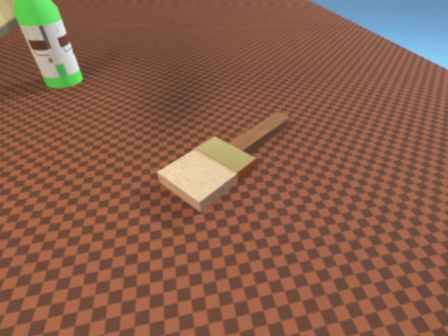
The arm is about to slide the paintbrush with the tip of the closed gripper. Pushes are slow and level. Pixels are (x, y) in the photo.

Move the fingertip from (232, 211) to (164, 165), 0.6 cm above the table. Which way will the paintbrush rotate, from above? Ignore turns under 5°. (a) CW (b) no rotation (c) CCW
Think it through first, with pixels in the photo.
In the photo, it goes mostly left.
The center of mass is at (228, 156).
The push's line passes below the center of mass.
Pushing left, below the center of mass, turns it clockwise.
Answer: a
